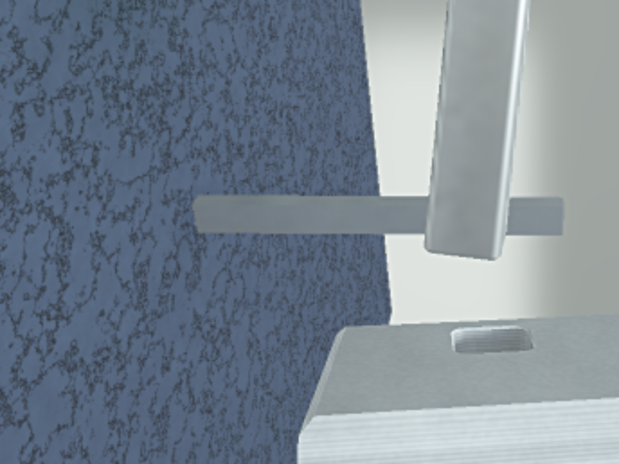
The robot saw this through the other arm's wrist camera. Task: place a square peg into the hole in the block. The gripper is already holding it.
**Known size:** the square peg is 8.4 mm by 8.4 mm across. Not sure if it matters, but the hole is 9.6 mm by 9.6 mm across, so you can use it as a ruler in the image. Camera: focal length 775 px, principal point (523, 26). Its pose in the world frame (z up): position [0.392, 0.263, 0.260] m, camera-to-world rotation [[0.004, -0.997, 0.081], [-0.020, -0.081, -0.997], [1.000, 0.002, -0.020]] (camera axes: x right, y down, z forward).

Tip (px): (465, 244)
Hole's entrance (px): (492, 338)
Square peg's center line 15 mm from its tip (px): (479, 111)
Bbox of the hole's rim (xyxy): [452, 325, 535, 353]
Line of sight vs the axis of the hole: 73°
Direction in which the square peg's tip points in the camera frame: [-0.11, 0.99, 0.08]
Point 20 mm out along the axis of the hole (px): (491, 177)
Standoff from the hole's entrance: 14 mm
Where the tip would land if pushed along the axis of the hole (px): (466, 375)
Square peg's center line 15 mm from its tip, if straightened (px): (465, 108)
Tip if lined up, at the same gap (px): (491, 225)
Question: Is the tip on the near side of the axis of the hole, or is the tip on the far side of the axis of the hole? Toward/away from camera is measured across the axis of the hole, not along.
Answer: Near side
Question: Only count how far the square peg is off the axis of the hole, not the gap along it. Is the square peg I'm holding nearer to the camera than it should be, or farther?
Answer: It's nearer than it should be.
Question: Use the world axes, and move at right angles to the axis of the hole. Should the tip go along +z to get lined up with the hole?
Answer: Yes
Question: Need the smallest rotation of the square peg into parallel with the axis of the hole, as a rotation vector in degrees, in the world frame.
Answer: [0, 7, -9]
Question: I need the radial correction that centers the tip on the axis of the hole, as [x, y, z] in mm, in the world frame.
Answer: [0.0, -12.4, 2.1]
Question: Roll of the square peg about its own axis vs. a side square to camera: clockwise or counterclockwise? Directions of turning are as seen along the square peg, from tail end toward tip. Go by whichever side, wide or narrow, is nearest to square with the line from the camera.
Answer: Clockwise
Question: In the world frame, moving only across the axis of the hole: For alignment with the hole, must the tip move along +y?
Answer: No
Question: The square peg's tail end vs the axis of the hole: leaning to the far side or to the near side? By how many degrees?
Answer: 10° to the near side
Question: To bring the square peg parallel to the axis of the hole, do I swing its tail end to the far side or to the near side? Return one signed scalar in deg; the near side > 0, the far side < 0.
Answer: -10
